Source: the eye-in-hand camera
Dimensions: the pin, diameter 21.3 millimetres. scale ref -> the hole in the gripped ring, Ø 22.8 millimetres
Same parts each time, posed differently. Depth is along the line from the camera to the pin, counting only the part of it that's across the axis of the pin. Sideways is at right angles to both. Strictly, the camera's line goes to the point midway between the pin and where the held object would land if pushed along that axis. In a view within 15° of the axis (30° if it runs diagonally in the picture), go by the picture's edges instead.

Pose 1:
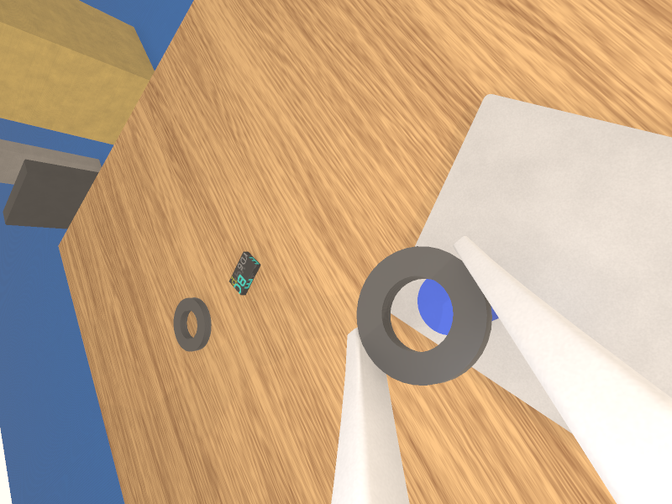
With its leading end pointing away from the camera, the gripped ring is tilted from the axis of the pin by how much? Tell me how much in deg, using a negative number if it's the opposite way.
4
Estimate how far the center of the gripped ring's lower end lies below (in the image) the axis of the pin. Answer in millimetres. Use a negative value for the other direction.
2
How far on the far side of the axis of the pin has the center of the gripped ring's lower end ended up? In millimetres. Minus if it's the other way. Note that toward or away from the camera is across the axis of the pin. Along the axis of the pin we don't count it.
5
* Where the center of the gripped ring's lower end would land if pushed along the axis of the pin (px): (436, 311)
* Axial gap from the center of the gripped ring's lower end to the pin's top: 10 mm

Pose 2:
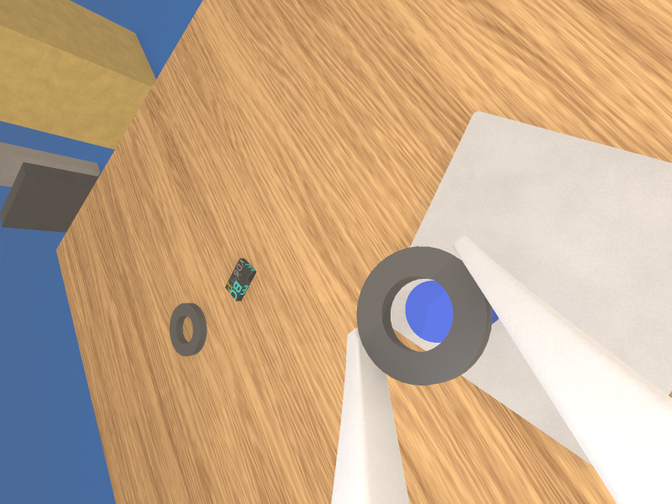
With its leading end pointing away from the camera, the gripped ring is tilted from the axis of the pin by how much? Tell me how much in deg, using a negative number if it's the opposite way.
3
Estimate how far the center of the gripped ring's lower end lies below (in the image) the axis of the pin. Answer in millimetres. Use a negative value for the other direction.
1
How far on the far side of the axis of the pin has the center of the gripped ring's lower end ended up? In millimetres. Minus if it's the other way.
-2
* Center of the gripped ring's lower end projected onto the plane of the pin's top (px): (439, 311)
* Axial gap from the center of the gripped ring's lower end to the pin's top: 14 mm

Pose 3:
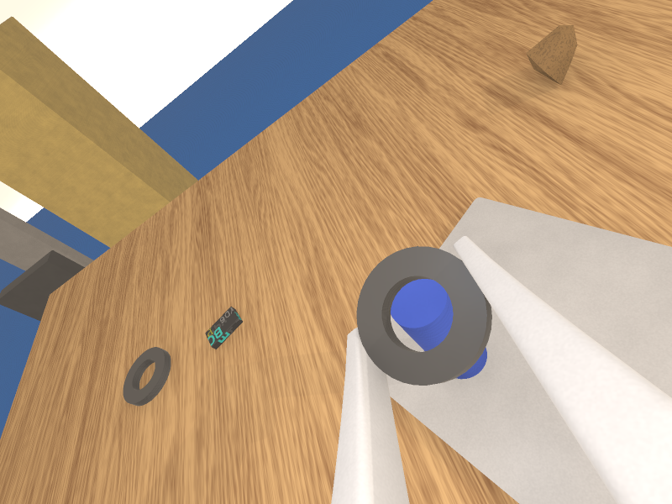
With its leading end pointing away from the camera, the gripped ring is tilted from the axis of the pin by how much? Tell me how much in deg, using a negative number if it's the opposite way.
16
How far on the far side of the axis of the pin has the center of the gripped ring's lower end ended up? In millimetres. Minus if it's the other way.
-11
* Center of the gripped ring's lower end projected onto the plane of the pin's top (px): (431, 325)
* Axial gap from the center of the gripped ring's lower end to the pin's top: 8 mm

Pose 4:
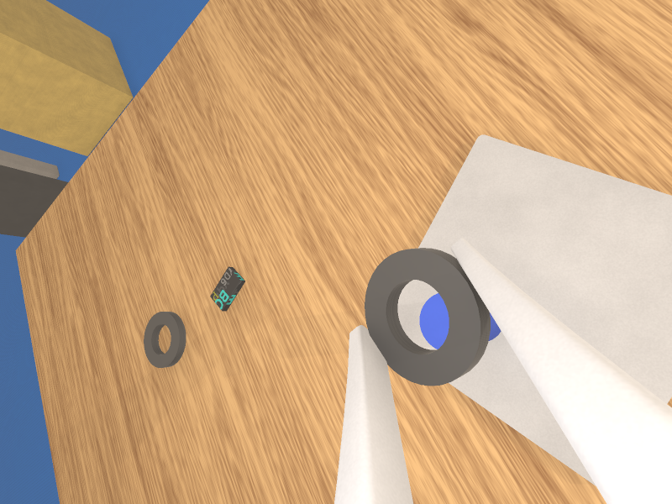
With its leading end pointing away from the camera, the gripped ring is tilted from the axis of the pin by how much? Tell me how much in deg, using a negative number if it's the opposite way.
-17
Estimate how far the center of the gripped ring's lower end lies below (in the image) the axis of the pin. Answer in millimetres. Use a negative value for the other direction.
-3
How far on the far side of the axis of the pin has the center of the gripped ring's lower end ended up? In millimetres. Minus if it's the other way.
2
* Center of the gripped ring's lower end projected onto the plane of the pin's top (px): (442, 313)
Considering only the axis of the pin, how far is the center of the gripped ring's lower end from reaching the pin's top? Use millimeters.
Can't tell exactly when looking along the axis: about 10 to 25 mm. A look from the side would settle it.

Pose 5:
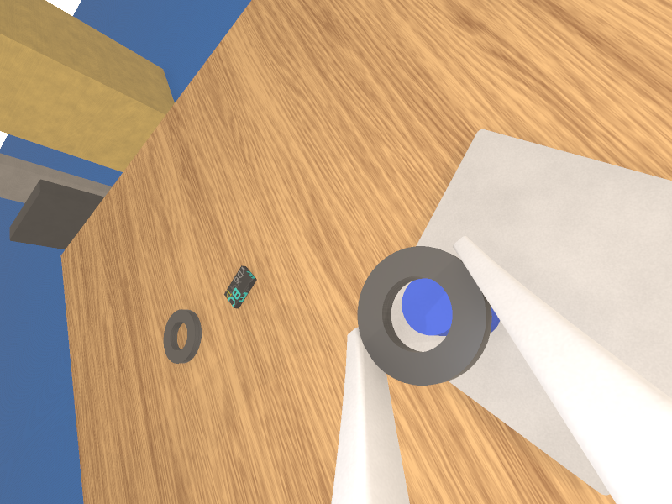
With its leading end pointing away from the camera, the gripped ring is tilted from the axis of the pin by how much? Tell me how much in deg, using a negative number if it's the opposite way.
0
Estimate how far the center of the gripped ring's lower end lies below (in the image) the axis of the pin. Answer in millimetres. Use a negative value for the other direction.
4
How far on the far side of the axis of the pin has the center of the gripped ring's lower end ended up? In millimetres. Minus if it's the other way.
-4
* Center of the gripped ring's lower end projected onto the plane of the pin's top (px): (438, 316)
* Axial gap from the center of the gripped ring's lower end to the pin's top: 13 mm

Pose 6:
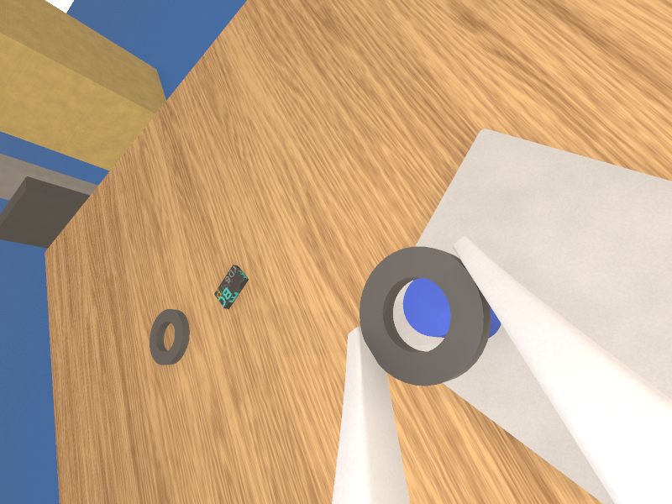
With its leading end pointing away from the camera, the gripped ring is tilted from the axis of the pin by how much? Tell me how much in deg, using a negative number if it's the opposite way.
-5
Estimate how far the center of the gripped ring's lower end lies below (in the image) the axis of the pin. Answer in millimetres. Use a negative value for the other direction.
4
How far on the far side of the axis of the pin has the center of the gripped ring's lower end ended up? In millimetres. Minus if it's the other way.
-1
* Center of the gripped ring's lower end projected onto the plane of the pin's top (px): (433, 315)
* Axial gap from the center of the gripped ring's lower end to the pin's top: 8 mm

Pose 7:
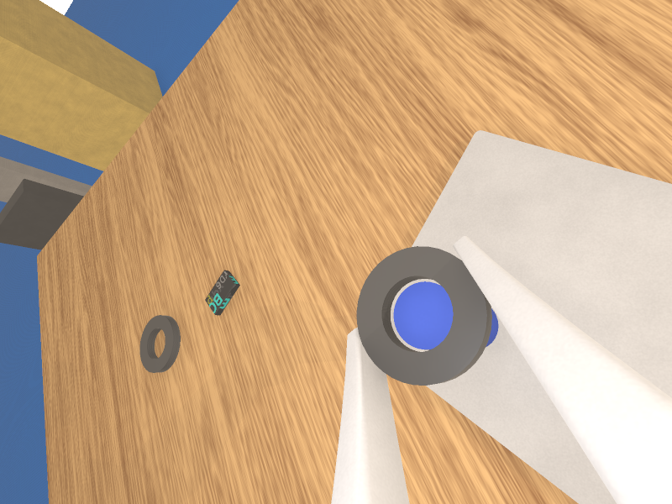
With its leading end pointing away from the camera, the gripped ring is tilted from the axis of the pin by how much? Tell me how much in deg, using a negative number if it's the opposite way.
0
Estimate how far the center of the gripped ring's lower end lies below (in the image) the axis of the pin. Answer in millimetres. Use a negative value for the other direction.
0
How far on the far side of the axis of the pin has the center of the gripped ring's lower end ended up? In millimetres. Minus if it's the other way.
0
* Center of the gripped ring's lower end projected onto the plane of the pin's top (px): (424, 315)
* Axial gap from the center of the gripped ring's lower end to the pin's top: 1 mm

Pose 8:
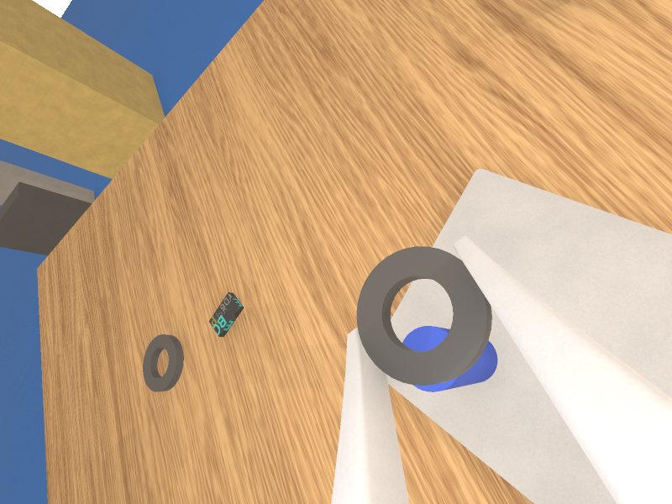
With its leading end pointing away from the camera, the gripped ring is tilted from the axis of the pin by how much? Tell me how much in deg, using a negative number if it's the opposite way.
-1
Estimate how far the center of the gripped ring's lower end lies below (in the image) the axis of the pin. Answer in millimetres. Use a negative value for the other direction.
-13
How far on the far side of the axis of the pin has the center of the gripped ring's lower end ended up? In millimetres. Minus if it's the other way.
-1
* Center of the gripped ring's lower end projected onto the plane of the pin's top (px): (435, 317)
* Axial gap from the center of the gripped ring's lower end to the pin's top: 11 mm
